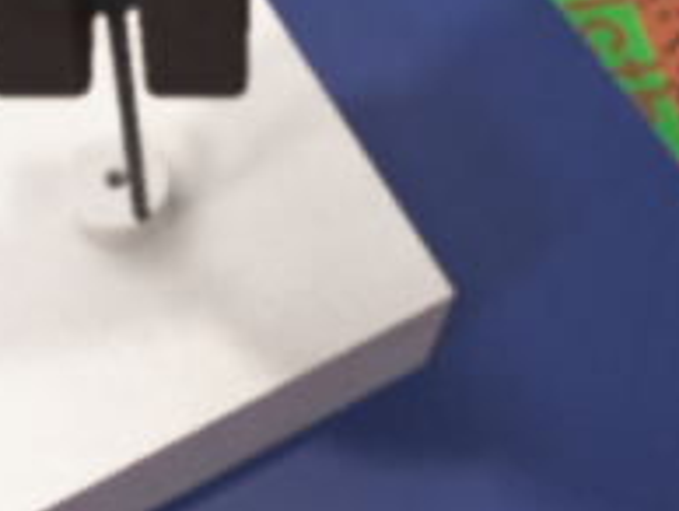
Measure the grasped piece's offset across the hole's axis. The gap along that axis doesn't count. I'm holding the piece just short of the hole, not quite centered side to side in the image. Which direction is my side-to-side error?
Rightward.
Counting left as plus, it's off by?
-2.4 mm
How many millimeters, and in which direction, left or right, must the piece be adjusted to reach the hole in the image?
2.4 mm, left
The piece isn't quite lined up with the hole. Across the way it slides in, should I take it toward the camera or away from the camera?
away
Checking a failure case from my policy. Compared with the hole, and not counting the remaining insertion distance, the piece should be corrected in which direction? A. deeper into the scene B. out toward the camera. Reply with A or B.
A
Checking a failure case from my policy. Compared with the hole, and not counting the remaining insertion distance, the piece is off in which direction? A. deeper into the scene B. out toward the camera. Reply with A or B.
B
